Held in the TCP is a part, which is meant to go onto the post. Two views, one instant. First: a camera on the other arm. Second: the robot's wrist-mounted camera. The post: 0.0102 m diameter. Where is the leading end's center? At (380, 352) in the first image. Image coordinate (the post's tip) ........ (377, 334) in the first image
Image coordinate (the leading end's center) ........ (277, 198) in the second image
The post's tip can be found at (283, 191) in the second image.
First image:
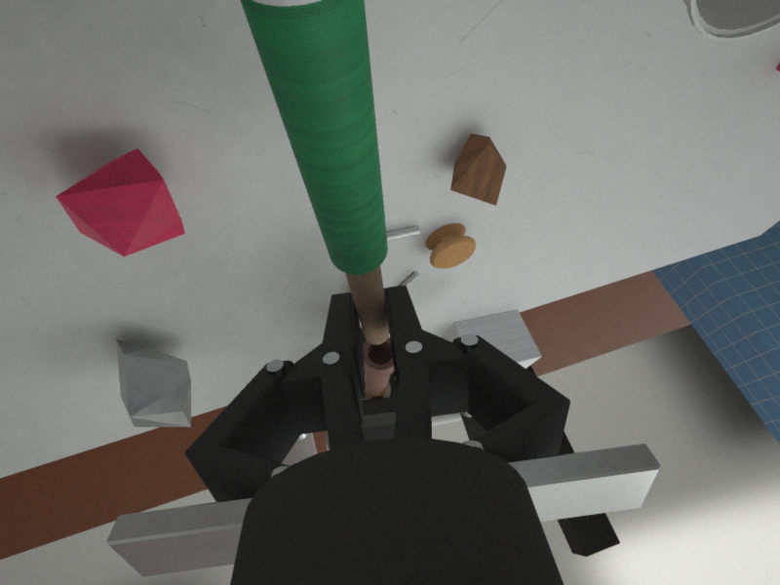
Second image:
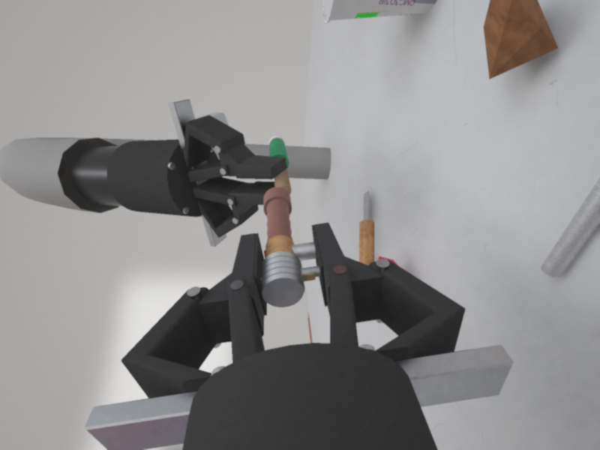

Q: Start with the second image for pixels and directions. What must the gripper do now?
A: Swing the part's tail end 7° nearer to the camera, pivoting on its leading end. Move the part 4.2 mm to the right. Then guide it straight on.
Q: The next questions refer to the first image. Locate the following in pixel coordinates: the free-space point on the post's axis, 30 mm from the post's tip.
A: (381, 355)
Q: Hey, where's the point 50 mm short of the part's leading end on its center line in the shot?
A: (375, 383)
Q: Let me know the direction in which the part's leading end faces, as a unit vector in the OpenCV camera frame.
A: [0.07, -0.46, -0.88]
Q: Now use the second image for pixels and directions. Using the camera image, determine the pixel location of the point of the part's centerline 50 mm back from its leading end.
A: (280, 252)
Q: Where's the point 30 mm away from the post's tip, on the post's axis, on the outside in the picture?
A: (286, 211)
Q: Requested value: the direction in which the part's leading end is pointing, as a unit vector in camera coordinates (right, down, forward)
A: [-0.09, -0.55, 0.83]
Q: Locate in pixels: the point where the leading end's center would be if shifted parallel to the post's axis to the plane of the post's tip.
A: (276, 192)
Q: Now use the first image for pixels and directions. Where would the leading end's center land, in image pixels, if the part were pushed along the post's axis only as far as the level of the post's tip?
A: (378, 343)
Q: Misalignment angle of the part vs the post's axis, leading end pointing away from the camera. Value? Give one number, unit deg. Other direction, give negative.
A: 0
